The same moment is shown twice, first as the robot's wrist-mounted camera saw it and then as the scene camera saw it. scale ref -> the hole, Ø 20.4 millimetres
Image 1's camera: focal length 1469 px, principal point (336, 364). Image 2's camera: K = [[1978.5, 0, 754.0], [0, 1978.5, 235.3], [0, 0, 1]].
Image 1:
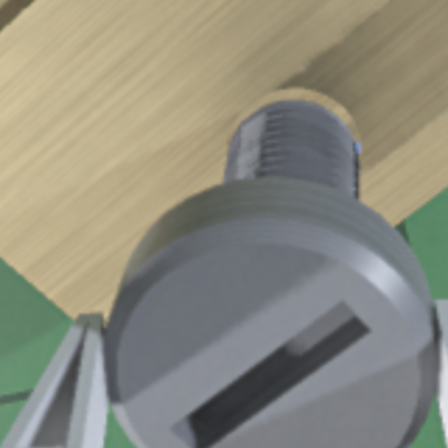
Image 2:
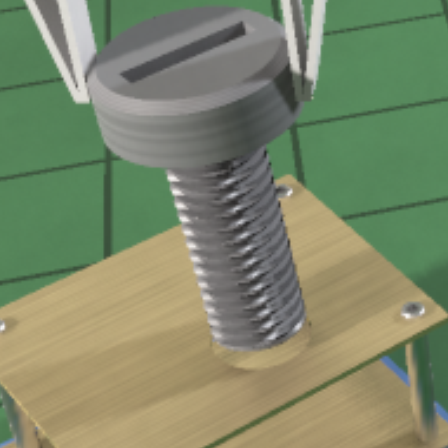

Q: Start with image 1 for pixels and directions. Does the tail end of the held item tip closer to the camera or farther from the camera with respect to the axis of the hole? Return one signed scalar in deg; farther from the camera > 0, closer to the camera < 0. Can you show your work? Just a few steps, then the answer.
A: If it were straight, the held item would be seen about 26° from end-on
It's seen about 22° from end-on
Its tail end leans 26 - 22 = 4° closer to the camera, so its tip points farther from the camera
Answer: -4

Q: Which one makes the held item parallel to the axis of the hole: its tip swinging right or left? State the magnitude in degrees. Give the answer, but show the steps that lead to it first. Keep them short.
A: Tip at (294, 158)
50 mm back along its center line: (275, 317)
If it were straight, that would be at (308, 342)
The difference has a component of 30.6 px left
At about 8.24 px/mm, that's 30.6 / 8.24 = 3.7 mm
Its tail end leans asin(3.7 / 50) = 4° that way, so its tip points right
Answer: 4° left

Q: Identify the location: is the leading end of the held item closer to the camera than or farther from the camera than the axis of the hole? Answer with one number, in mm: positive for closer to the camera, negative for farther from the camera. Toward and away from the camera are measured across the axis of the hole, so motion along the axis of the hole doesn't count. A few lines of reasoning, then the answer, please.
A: Image 1: tip at (294, 158), hole at (293, 150)
Image 2: tip at (259, 324), hole at (261, 334)
Let g be the gap along the axis, d the offset away from image 1's camera, and s the offset to the right in image 1
s ≈ 0.0 mm
In image 1 it looks 1.2 mm out along the axis: 0.44 g + 0.9 d = 1.2
In image 2 it looks 2.2 mm out along the axis: 0.74 g - 0.65 d - 0.15 s = 2.2
Solving: g = 2.9 mm, d = -0.1 mm
Answer: 0.1

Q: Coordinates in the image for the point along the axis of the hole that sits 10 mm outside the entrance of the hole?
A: (296, 181)

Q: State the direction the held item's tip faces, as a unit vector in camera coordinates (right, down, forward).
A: [0.02, -0.50, 0.86]

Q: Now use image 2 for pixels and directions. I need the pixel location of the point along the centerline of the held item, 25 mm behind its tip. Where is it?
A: (233, 225)

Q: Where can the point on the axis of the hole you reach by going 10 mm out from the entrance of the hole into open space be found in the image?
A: (254, 298)

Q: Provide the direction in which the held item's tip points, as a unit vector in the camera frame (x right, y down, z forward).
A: [0.06, 0.81, 0.59]

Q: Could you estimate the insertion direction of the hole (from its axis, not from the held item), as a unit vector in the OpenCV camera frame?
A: [-0.02, 0.76, 0.64]

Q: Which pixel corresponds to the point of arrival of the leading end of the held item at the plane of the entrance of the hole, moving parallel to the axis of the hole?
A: (261, 334)

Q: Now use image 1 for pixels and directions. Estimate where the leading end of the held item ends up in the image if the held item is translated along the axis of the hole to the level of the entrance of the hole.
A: (293, 150)

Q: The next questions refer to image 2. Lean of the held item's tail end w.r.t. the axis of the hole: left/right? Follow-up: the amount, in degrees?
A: 3° left

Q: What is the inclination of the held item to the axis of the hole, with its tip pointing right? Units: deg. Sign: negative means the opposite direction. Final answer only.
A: 3

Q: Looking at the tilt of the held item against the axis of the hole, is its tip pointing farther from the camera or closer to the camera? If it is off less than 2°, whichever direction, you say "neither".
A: closer

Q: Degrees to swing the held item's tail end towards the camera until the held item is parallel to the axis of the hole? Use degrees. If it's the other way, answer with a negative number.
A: 5
